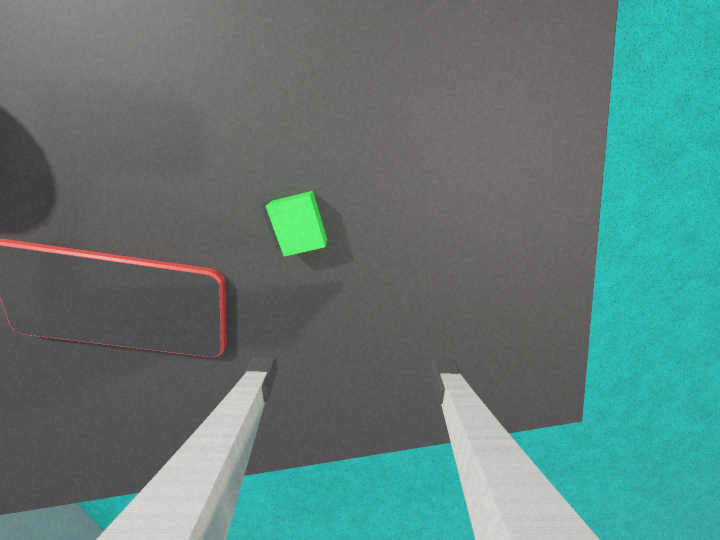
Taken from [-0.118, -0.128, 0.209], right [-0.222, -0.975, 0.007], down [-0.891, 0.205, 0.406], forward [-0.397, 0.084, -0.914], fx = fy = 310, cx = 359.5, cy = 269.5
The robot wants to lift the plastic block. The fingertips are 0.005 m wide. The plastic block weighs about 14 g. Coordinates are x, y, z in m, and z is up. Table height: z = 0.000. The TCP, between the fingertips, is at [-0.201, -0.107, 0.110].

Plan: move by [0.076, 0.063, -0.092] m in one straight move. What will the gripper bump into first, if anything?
Nothing

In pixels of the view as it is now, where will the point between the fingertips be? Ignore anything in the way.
[223, 180]

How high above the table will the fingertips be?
0.018 m

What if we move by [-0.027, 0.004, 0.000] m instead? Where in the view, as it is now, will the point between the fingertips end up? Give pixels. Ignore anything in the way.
[358, 414]

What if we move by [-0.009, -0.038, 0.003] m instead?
[453, 369]
